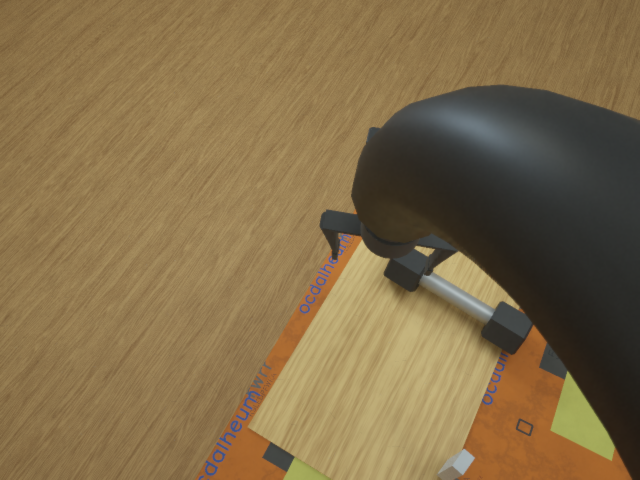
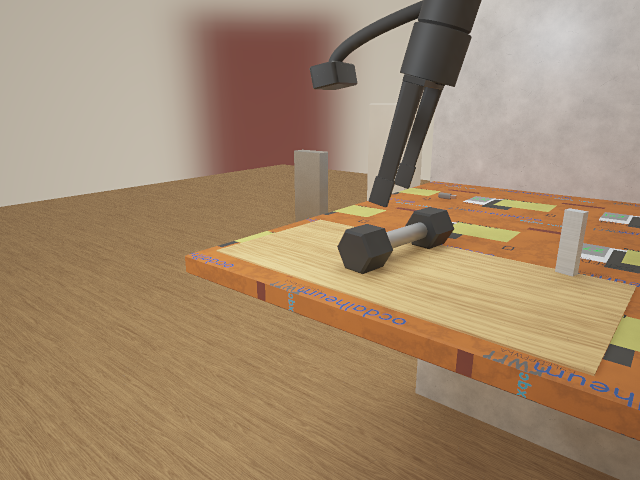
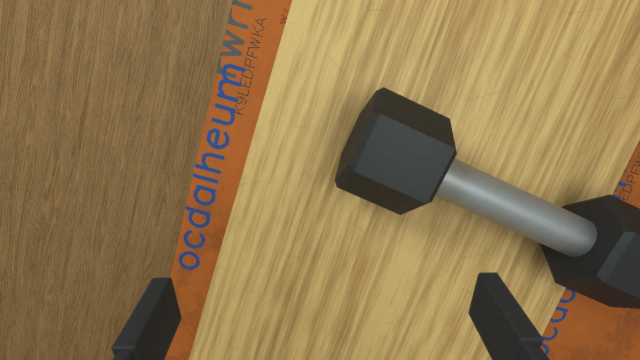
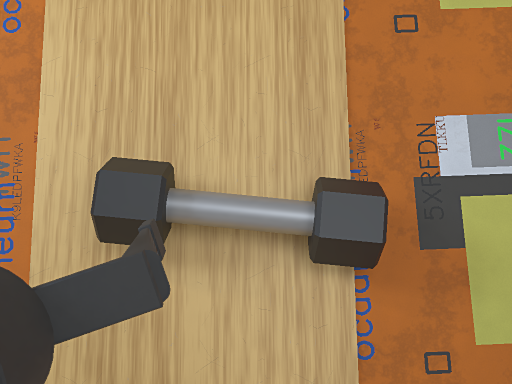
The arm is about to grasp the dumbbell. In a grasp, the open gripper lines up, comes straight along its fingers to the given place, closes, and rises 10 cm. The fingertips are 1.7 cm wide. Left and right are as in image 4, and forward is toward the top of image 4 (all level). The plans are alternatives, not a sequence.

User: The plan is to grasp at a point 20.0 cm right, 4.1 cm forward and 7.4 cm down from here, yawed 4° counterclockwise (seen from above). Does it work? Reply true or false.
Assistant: false

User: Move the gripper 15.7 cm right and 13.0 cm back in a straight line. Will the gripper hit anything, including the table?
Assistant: No.

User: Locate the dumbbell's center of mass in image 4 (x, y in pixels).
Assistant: (240, 212)
